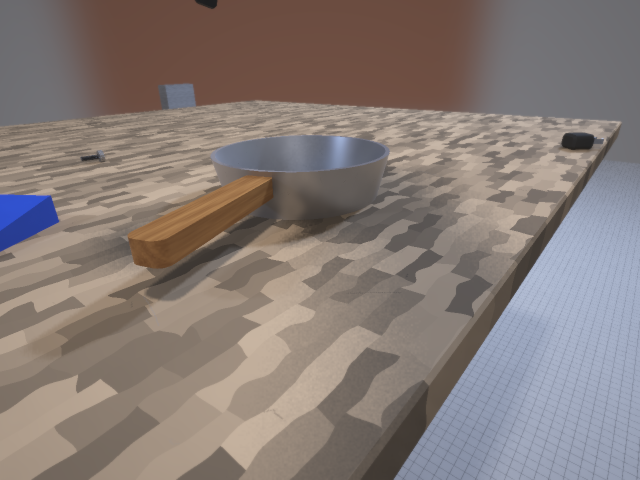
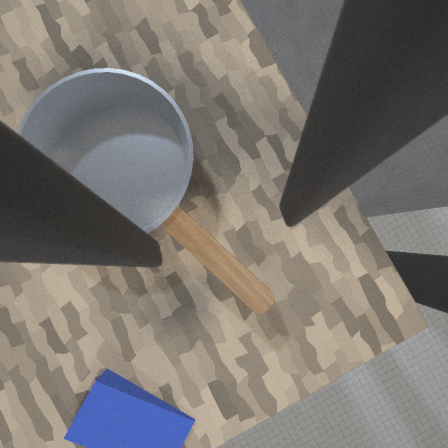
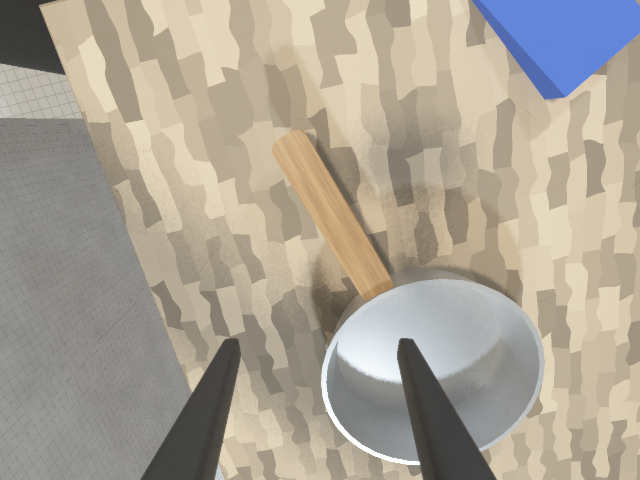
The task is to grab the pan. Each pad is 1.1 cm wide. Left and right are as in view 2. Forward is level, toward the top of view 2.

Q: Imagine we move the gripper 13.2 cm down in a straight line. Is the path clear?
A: No.
